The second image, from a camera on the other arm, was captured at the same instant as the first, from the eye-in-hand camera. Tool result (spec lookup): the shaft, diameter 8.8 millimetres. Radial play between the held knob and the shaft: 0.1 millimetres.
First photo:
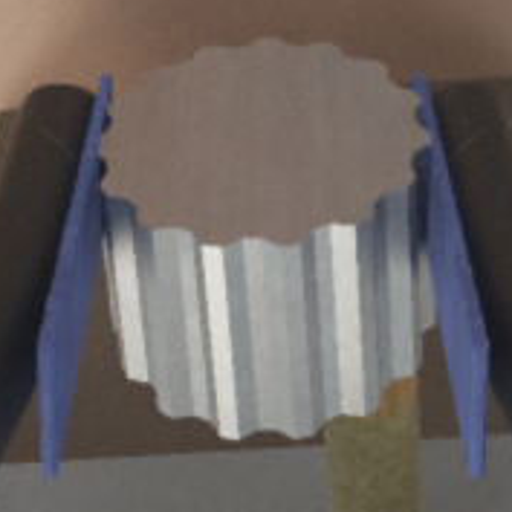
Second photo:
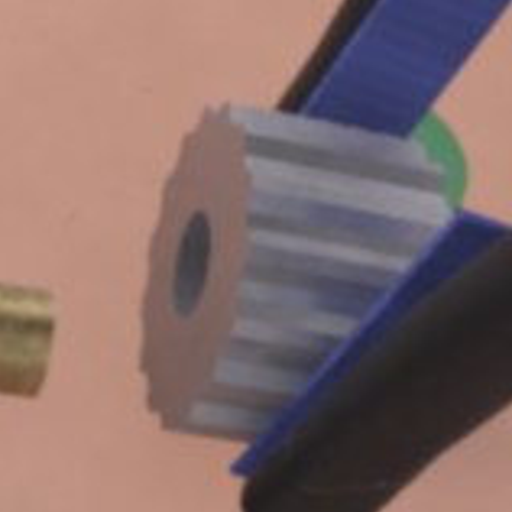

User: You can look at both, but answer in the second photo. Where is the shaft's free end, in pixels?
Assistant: [40, 344]
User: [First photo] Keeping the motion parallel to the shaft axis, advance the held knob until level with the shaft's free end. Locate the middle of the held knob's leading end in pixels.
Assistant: [284, 417]
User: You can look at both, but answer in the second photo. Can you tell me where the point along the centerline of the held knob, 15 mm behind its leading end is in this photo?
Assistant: [354, 295]
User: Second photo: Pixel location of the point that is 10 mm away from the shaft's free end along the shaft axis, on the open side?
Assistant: [158, 361]
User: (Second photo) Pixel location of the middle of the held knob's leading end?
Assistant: [191, 265]
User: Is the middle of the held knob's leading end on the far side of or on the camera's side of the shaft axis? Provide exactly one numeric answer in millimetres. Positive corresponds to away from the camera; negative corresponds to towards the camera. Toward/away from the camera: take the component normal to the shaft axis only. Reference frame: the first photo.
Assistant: -3.3
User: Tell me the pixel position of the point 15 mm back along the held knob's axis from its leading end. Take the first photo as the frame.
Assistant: [262, 160]
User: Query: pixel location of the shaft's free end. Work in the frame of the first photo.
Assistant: [368, 381]
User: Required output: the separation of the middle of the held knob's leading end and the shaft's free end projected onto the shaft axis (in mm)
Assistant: 12.3 mm
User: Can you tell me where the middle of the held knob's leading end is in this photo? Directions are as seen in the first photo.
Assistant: [274, 307]
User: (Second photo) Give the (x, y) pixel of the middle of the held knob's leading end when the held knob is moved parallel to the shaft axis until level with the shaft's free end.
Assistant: [49, 242]
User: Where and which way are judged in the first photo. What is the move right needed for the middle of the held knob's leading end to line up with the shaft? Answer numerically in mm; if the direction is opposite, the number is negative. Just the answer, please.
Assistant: +7.8
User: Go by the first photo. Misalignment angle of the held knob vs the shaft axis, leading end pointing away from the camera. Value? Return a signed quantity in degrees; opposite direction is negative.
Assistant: -1
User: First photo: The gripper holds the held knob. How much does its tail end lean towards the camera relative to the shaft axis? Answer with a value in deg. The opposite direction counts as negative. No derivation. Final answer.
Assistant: -1
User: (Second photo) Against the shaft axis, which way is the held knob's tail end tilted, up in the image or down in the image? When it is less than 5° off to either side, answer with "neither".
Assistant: neither
